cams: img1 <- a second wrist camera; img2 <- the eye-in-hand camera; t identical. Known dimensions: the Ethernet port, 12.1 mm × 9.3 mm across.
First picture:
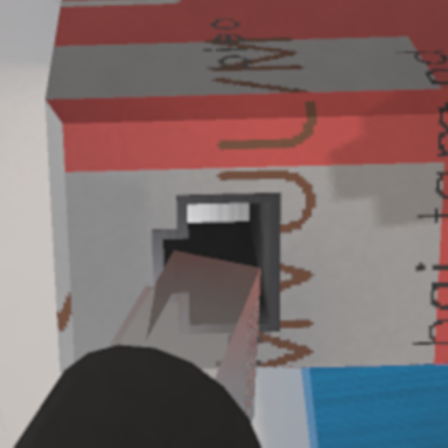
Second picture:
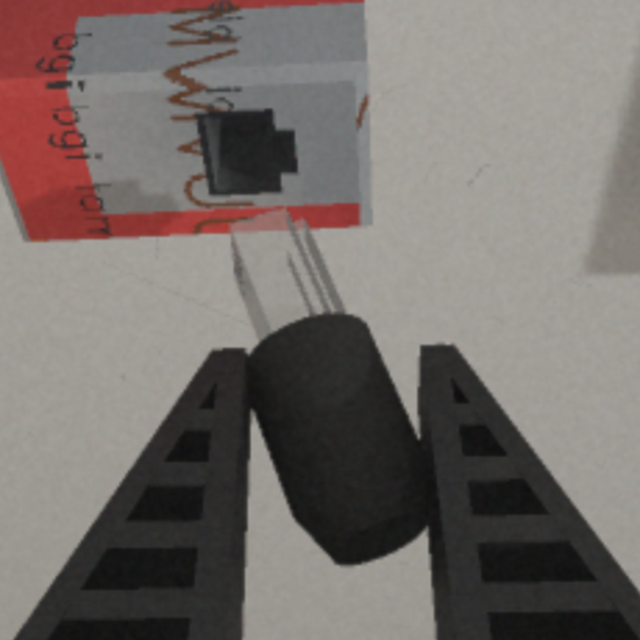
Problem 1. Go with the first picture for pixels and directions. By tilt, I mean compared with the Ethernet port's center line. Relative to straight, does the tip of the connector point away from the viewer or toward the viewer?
away
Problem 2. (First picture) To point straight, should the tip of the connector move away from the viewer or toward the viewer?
toward
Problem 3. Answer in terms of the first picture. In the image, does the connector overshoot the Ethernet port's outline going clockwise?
Yes.
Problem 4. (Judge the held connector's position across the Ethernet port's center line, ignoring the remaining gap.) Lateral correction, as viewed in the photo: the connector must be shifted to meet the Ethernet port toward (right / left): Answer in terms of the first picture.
Right
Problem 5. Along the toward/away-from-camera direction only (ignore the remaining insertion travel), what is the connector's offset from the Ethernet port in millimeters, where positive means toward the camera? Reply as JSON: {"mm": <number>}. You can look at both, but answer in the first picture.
{"mm": 3.2}
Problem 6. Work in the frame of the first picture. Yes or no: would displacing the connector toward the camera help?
No
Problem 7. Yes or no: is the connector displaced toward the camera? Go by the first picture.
Yes
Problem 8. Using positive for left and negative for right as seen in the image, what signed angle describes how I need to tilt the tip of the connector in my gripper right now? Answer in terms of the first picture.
18°
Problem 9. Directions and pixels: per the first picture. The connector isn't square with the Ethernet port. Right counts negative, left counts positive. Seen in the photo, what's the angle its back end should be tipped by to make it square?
-18°
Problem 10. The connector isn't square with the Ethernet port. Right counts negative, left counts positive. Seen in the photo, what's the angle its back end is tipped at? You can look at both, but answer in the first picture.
18°
